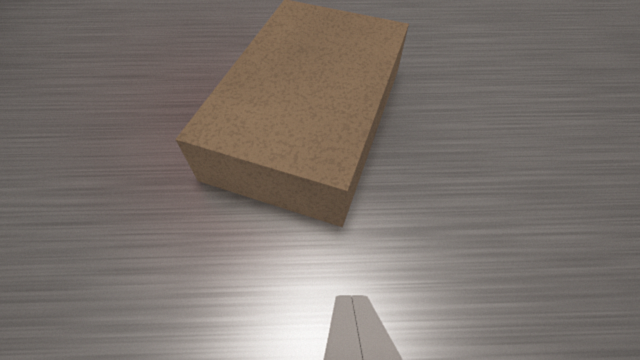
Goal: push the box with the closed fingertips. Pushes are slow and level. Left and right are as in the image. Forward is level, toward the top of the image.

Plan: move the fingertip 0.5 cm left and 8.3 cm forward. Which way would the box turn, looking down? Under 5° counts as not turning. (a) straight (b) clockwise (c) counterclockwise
c

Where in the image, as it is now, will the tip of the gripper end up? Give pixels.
(330, 113)

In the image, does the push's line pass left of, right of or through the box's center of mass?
Right of it

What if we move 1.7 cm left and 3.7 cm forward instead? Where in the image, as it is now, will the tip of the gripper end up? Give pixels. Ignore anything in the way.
(301, 198)

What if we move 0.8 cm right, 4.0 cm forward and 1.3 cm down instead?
(362, 209)

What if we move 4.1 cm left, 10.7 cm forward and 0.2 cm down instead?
(256, 80)

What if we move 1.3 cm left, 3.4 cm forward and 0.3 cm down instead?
(311, 209)
